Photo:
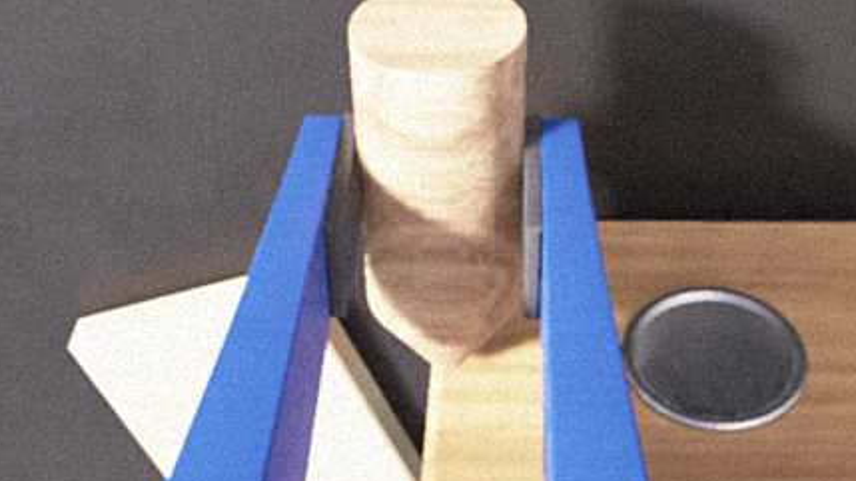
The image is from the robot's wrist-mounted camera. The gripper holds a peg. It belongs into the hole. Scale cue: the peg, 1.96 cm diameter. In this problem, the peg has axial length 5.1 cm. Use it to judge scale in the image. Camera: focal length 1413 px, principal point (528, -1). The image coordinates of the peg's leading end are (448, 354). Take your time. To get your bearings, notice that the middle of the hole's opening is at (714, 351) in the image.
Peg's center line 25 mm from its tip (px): (443, 205)
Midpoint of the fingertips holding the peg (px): (443, 156)
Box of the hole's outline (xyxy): [637, 296, 792, 412]
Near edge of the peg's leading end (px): (446, 368)
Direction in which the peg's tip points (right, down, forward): [-0.01, 0.85, 0.52]
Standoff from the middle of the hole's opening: 2 mm
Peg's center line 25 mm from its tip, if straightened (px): (440, 209)
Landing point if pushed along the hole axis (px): (448, 365)

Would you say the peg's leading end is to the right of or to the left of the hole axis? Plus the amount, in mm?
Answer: 35 mm left

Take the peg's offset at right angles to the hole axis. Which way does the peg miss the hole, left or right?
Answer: left

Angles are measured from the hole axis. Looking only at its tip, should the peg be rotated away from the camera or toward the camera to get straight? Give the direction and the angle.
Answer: Away from the camera, 1.8°

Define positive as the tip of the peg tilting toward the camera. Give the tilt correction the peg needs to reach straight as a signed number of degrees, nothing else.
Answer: -1.8

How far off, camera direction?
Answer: 4 mm too close to the camera.

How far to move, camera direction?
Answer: 4 mm away from the camera.
